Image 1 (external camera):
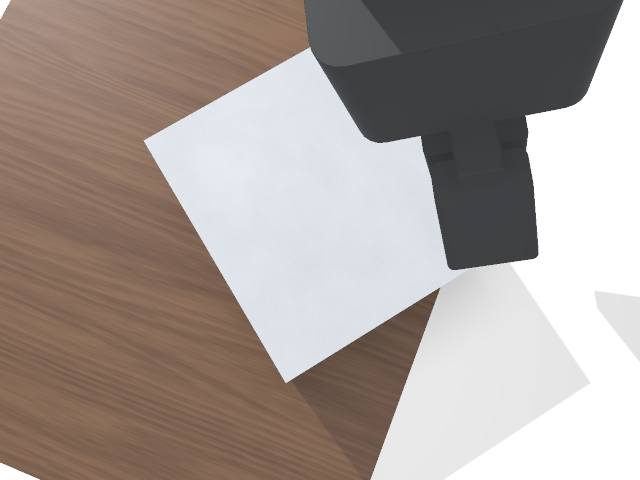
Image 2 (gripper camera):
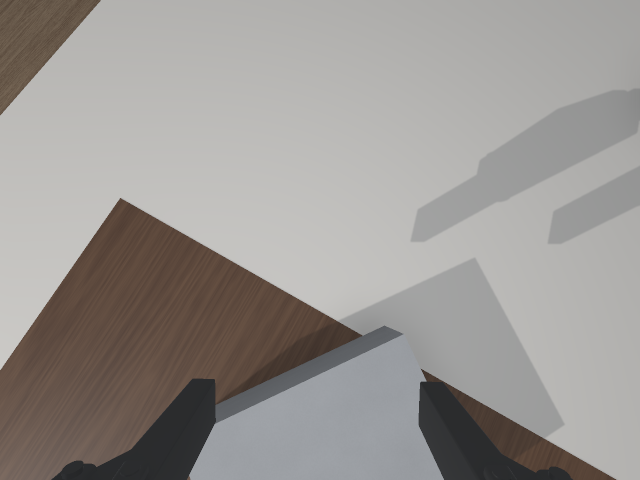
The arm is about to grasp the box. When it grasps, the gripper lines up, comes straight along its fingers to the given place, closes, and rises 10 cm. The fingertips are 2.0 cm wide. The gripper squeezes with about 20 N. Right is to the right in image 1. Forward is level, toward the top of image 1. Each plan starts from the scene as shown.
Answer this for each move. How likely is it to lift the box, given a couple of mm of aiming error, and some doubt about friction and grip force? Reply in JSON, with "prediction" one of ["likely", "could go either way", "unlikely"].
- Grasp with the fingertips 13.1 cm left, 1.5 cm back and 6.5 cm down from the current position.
{"prediction": "unlikely"}
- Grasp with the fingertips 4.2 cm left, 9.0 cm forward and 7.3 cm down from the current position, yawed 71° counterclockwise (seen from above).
{"prediction": "unlikely"}
